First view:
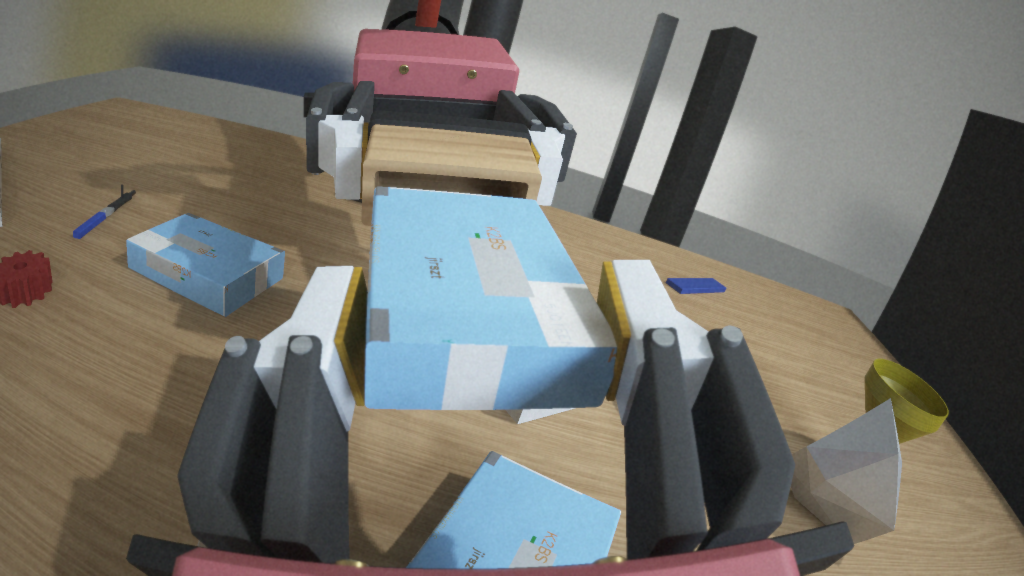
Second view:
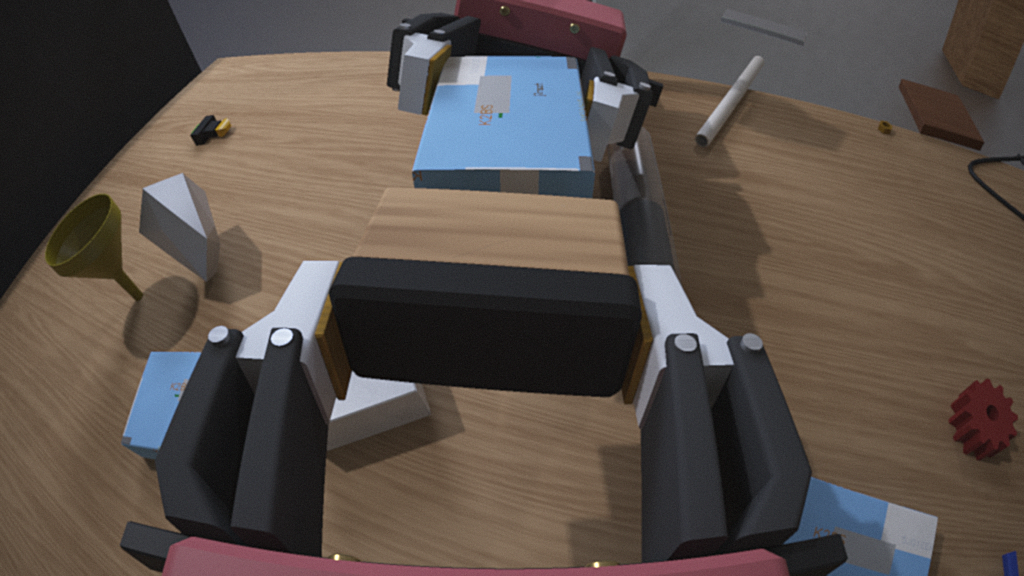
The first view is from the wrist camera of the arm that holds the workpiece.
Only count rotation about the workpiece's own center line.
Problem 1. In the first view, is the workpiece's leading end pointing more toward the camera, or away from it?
away

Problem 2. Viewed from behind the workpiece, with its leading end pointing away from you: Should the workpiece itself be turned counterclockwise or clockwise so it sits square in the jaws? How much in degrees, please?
counterclockwise, 11°

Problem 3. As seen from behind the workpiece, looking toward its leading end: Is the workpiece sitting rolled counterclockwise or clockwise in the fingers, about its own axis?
clockwise

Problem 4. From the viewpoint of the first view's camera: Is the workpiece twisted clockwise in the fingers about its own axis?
yes

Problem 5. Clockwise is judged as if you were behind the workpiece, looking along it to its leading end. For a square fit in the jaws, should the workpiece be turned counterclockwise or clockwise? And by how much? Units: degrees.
counterclockwise, 11°
